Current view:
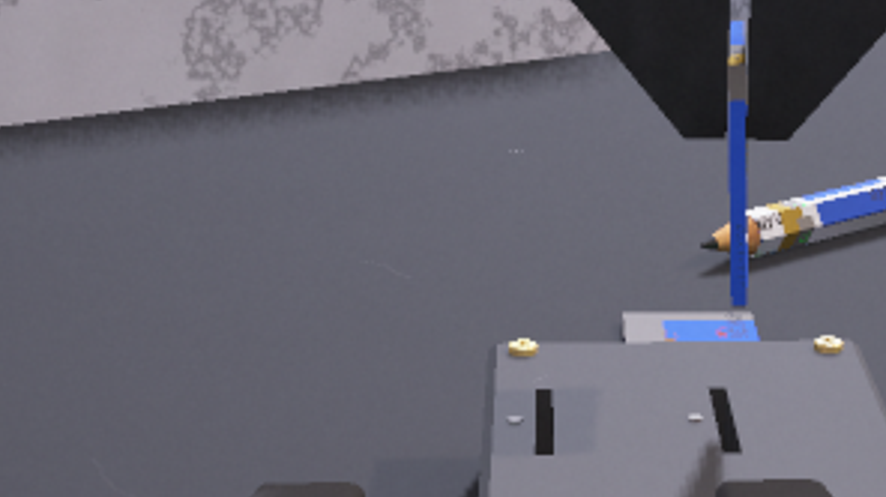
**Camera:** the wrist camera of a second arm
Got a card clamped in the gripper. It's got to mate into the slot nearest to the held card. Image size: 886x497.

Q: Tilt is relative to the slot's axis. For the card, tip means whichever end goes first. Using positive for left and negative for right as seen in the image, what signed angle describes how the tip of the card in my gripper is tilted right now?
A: -2.3°
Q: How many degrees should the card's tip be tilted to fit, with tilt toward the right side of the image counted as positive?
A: -2.3°
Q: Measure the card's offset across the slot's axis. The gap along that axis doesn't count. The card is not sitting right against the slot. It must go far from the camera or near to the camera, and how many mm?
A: Near to the camera, by 2.1 mm.
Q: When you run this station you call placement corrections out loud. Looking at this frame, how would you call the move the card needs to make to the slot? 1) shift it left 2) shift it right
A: 1
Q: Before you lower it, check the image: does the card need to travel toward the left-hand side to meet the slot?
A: Yes
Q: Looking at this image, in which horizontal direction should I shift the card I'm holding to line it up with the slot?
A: To the left.
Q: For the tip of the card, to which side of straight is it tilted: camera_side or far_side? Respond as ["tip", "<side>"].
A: ["tip", "far_side"]
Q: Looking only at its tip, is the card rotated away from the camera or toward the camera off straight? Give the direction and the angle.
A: Away from the camera, 2.2°
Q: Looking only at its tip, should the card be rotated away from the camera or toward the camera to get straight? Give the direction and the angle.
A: Toward the camera, 2.2°
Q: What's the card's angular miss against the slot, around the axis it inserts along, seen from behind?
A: 5.7 degrees clockwise
